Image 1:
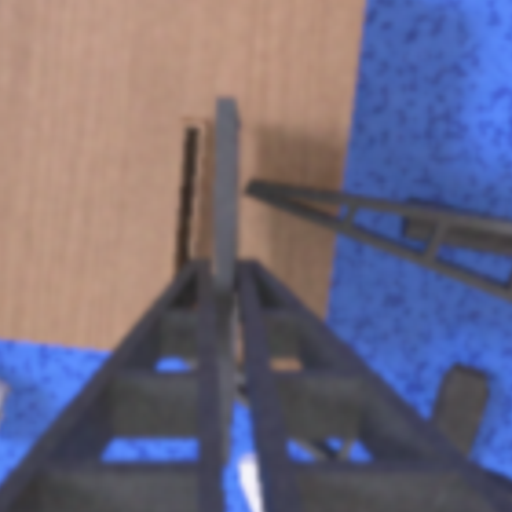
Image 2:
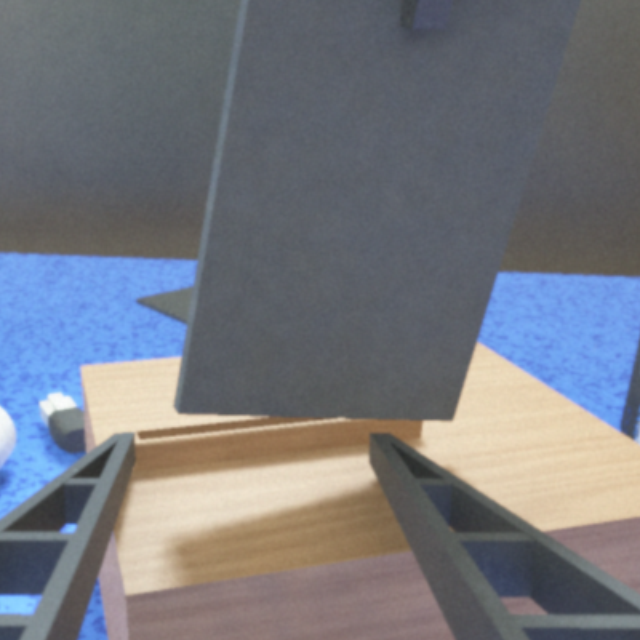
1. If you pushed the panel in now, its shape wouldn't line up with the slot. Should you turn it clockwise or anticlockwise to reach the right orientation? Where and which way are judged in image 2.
Turn it clockwise.

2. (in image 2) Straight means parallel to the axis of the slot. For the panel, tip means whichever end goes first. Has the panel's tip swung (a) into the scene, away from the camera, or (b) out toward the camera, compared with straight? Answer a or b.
b

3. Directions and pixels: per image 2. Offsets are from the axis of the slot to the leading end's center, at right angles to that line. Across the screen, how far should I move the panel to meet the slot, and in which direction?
8 mm to the left

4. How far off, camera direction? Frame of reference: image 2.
11 mm too close to the camera.

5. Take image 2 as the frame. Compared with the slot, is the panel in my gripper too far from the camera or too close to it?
It's too close to the camera.

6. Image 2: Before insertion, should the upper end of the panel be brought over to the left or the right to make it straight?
left
